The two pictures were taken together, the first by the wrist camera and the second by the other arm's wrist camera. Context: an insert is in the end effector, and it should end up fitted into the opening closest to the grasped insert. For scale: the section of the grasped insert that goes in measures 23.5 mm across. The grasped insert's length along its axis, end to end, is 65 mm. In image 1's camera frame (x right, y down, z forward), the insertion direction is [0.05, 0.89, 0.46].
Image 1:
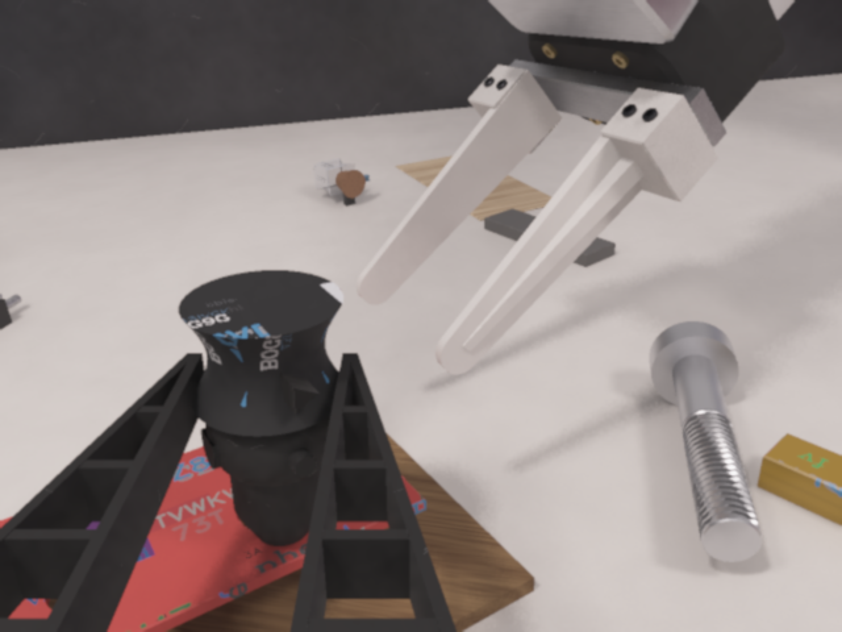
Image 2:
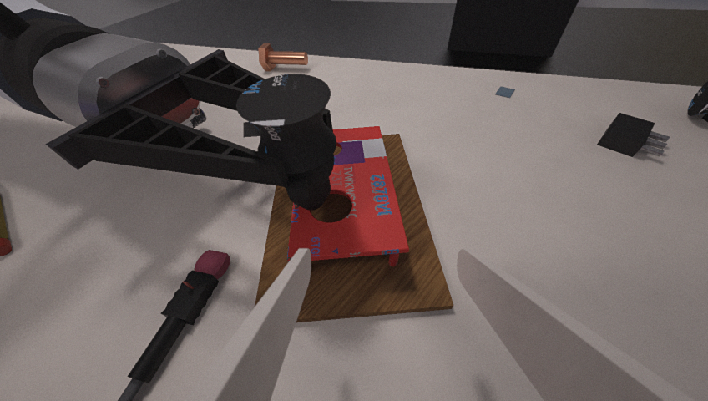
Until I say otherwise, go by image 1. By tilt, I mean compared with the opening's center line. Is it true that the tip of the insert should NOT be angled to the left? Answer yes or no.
yes

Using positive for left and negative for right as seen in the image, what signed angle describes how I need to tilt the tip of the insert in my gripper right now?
-3.5°

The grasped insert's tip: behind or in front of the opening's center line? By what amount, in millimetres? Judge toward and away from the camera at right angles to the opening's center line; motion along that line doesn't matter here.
in front, 11.4 mm

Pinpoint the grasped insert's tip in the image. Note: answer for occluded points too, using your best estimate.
(283, 527)

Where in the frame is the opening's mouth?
(281, 501)

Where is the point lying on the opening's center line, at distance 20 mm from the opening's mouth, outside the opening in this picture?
(271, 441)

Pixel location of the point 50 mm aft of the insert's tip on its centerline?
(267, 359)

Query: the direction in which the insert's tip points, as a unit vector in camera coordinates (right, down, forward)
[-0.01, 0.90, 0.44]

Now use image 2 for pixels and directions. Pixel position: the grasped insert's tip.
(312, 200)

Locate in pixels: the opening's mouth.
(331, 205)

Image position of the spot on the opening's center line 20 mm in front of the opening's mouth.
(326, 179)

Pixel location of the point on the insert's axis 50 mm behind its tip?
(292, 128)

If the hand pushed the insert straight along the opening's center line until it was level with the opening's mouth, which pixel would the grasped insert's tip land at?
(312, 201)

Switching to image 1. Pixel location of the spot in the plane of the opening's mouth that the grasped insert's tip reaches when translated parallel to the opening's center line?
(283, 529)

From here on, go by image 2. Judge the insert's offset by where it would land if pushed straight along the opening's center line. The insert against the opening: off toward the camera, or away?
away

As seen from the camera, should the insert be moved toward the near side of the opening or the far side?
near
